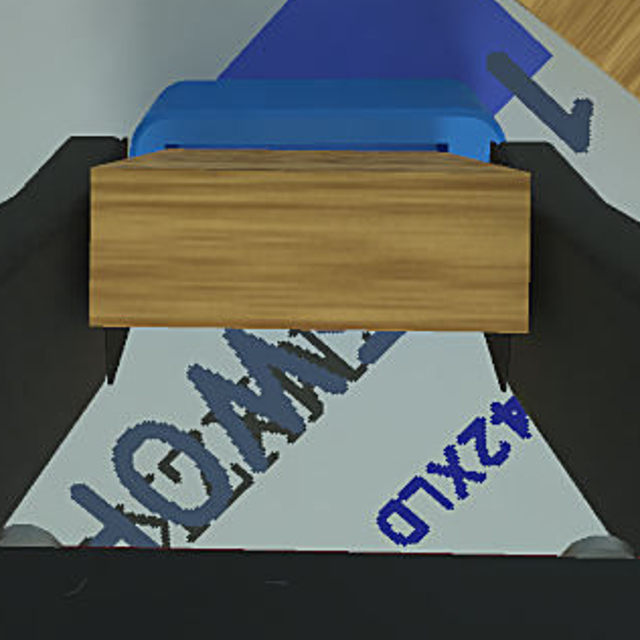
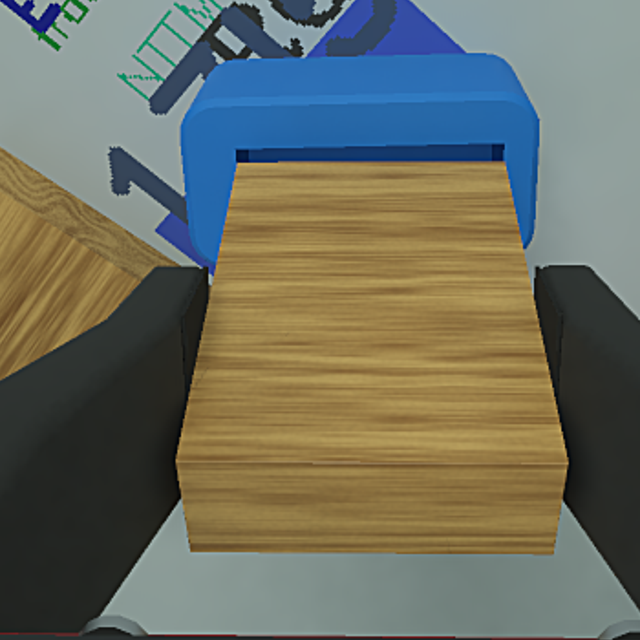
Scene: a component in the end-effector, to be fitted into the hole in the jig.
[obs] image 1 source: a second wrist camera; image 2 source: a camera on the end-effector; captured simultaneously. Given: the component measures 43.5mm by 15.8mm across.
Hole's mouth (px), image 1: (307, 196)
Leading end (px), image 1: (306, 200)
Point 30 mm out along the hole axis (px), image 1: (306, 256)
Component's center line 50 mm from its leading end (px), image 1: (308, 233)
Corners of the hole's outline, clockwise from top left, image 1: (165, 144), (448, 142), (446, 246), (169, 247)
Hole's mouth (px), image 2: (370, 194)
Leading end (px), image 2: (370, 202)
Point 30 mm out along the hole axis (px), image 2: (370, 267)
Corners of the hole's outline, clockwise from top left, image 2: (235, 149), (504, 143), (501, 238), (242, 243)
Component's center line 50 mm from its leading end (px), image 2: (370, 413)
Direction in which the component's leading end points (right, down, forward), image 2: [0.02, -0.59, 0.81]
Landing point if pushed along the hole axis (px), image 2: (370, 195)
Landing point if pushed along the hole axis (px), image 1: (306, 194)
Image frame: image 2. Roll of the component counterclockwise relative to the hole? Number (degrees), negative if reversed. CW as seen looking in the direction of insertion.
-1
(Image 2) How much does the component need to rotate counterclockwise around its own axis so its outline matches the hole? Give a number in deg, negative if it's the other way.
+1
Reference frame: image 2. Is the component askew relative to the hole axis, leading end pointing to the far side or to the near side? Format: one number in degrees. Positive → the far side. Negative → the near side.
-12
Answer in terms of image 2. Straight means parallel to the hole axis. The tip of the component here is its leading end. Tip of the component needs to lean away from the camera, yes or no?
Yes
